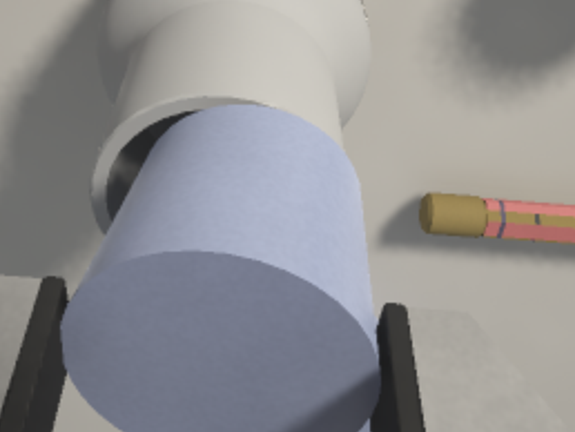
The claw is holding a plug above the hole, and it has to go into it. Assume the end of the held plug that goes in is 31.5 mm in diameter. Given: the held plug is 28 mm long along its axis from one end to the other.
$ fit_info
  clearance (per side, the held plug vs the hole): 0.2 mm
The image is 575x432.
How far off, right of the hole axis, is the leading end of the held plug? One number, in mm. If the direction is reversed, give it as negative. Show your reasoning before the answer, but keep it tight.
Leading end at (250, 197), hole at (219, 205)
Gap along the axis ≈ 1.6 mm
Pushed straight in, it lands at (250, 189)
Its miss has a component of 30.3 px right
Scale that way ≈ 7.21 px/mm
Offset = 30.3 / 7.21 = 4.2 mm
=> +4.2

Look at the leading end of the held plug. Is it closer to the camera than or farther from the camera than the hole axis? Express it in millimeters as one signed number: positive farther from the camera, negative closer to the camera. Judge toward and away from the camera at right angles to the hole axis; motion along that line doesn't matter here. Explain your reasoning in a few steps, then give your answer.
Leading end at (250, 197), hole at (219, 205)
Gap along the axis ≈ 1.6 mm
Pushed straight in, it lands at (250, 189)
Its miss has a component of 17.9 px closer to the camera
Scale that way ≈ 5.64 px/mm
Offset = 17.9 / 5.64 = 3.2 mm
=> -3.2

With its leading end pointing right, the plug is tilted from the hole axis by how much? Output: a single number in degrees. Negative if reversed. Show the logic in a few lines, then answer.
Leading end at (250, 197)
20 mm back along its center line: (228, 309)
If it were straight, that would be at (245, 310)
The difference has a component of 17.3 px left
At about 8.9 px/mm, that's 17.3 / 8.9 = 1.9 mm
Its rear end leans asin(1.9 / 20) = 5° that way, so its leading end points right
=> +5

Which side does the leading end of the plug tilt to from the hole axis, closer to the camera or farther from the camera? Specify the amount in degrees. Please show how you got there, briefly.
Leading end at (250, 197)
20 mm back along its center line: (228, 309)
If it were straight, that would be at (245, 310)
The difference has a component of 1.6 px farther from the camera
At about 6.25 px/mm, that's 1.6 / 6.25 = 0.3 mm
Its rear end leans asin(0.3 / 20) = 1° that way, so its leading end points closer to the camera
=> 1° closer

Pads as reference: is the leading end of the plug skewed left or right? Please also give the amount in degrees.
6° right

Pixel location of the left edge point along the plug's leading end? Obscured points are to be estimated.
(143, 182)

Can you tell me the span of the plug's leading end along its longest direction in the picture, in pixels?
219

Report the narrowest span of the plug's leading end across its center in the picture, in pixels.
169

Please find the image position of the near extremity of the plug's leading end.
(257, 105)

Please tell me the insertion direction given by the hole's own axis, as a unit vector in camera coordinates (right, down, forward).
[0.05, -0.52, 0.85]

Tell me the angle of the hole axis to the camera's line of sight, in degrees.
40

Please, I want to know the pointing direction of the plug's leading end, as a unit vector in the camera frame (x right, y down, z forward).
[0.14, -0.52, 0.84]
